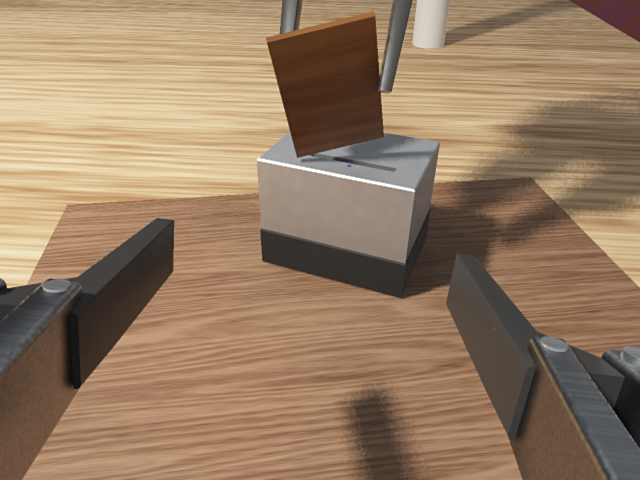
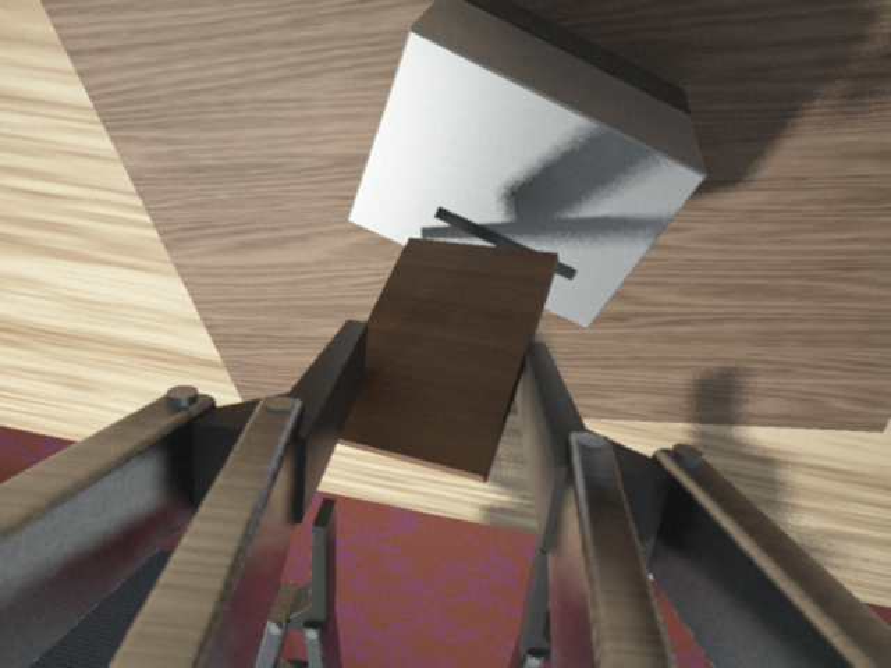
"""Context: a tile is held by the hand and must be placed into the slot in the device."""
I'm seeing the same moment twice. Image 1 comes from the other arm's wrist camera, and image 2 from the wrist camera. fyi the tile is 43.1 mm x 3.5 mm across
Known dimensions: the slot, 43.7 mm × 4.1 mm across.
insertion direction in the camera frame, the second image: [0.19, -0.64, 0.75]

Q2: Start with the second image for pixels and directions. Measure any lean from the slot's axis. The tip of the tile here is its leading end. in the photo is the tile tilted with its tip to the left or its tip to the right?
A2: right

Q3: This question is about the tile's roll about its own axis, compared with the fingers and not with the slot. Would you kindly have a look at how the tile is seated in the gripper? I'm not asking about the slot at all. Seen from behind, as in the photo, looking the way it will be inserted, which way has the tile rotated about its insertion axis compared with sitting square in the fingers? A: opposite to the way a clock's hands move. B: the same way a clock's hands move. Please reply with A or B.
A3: A

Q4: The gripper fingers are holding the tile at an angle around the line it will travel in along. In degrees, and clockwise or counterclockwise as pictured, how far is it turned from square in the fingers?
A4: 18 degrees, counterclockwise
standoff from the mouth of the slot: 7.5 mm
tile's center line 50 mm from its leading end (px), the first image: (324, 54)
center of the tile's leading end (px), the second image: (481, 248)
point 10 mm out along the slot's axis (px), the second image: (502, 263)

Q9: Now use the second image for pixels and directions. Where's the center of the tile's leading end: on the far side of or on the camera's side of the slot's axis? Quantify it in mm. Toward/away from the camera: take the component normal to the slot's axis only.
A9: camera's side, 1.4 mm

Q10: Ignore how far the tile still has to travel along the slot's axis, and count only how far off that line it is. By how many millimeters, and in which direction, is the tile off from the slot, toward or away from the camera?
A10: 1.4 mm toward the camera
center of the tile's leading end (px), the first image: (339, 145)
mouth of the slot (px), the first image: (352, 161)
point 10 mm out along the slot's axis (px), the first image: (353, 143)

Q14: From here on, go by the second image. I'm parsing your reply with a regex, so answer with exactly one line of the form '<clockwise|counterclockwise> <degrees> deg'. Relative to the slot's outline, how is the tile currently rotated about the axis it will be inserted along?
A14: counterclockwise 31 deg

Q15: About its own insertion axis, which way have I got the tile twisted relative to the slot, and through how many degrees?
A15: Counterclockwise, through 31 degrees.
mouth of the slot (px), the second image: (506, 244)
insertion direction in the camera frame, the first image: [-0.01, 0.82, 0.58]
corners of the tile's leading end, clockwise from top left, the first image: (296, 153), (382, 132), (384, 137), (297, 158)
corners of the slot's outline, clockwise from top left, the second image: (438, 205), (578, 270), (571, 280), (433, 217)
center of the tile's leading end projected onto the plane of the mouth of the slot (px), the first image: (339, 159)
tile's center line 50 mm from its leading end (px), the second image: (414, 408)
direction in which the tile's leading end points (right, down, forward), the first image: [0.15, 0.59, 0.79]

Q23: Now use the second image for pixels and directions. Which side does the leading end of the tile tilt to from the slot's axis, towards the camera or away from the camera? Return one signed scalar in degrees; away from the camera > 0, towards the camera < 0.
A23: -19
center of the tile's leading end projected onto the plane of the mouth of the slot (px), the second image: (485, 234)

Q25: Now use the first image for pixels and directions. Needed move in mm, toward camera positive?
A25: 2.1 mm

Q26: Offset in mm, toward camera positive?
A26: -2.1 mm
